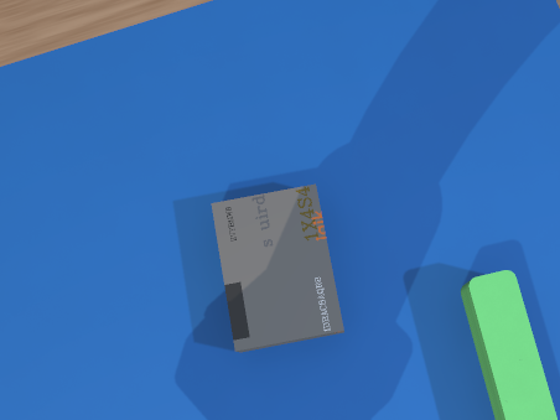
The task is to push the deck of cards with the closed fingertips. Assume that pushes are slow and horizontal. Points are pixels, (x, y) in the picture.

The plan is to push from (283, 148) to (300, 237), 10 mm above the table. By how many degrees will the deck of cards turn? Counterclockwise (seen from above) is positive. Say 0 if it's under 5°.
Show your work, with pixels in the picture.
In the picture, it goes mostly down.
The center of mass is at (278, 268).
The push's line passes right of the center of mass.
Pushing down, right of the center of mass, turns it clockwise.
Answer: -21
